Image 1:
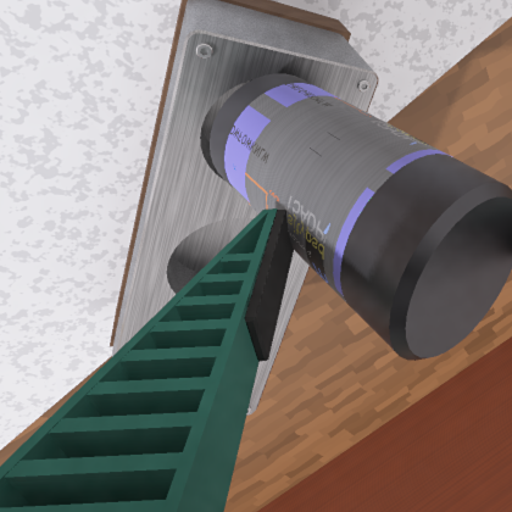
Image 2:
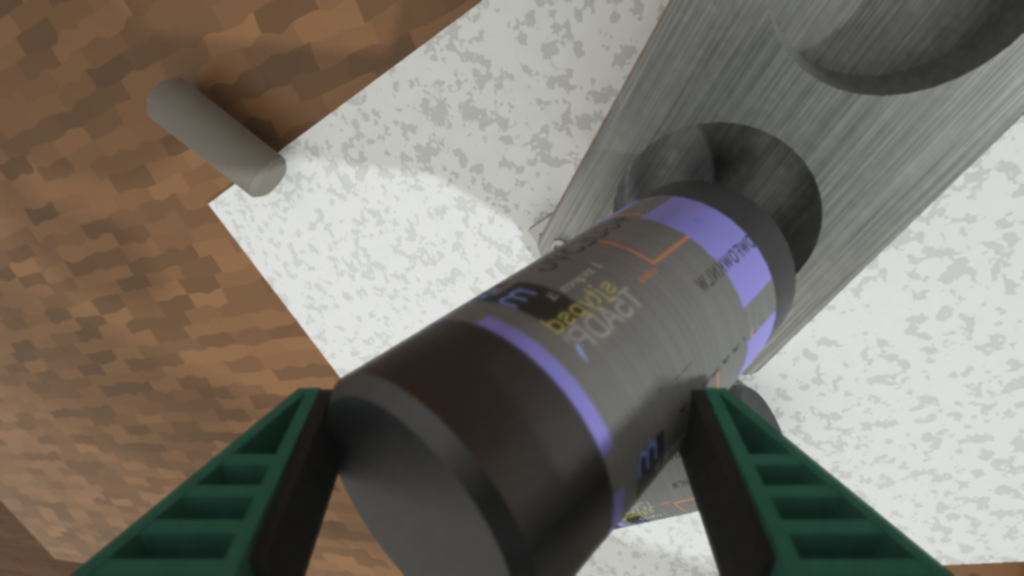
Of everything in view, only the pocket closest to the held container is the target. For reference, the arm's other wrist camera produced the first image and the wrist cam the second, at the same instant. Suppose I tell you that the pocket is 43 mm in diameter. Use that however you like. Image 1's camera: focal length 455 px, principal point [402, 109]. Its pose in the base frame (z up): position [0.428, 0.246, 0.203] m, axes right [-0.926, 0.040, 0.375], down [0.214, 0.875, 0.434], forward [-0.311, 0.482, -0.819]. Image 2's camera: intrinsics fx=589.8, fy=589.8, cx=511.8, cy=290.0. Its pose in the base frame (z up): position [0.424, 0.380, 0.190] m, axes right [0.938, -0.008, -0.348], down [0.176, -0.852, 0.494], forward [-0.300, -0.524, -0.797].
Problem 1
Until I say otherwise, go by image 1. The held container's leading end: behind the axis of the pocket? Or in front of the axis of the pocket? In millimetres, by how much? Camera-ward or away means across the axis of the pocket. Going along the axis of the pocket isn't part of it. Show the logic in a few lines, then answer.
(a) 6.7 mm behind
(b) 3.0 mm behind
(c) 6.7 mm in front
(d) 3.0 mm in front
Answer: Image 1: leading end at [269, 131], pocket at [270, 136]
Image 2: leading end at [703, 265], pocket at [710, 221]
Let g be the gap along the axis, d the offset away from image 1's camera, and s the offset to the right in image 1
s ≈ 0.1 mm
In image 1 it looks -1.8 mm out along the axis: 0.5 g + 0.86 d = -1.8
In image 2 it looks 9.3 mm out along the axis: 0.4 g - 0.91 d + 0.06 s = 9.3
Solving: g = 8.0 mm, d = -6.7 mm
Answer: c
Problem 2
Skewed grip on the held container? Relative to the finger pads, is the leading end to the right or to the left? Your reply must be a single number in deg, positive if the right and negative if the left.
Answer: -41
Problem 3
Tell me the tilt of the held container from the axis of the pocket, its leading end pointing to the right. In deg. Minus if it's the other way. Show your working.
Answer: Leading end at [269, 131]
50 mm back along its center line: [369, 204]
If it were straight, that would be at [299, 237]
The difference has a component of 77.6 px to the right
At about 4.4 px/mm, that's 77.6 / 4.4 = 17.6 mm
Its back end leans asin(17.6 / 50) = 21° that way, so its leading end points to the left
Answer: -21
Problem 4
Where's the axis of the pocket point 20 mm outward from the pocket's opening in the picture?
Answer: [279, 169]
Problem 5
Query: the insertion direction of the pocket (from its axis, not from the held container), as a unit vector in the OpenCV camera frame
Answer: [-0.37, -0.43, 0.82]
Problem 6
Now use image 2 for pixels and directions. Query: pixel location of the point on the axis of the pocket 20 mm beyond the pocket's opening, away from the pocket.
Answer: [702, 263]
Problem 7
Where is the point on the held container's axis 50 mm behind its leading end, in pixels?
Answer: [561, 387]
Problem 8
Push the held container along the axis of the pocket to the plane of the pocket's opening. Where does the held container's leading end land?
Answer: [707, 249]
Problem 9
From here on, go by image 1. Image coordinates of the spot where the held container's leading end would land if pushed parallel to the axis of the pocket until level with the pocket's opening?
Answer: [265, 119]
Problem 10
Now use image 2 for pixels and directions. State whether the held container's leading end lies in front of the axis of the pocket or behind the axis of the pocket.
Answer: behind
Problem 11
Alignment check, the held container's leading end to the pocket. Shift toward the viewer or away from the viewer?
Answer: toward
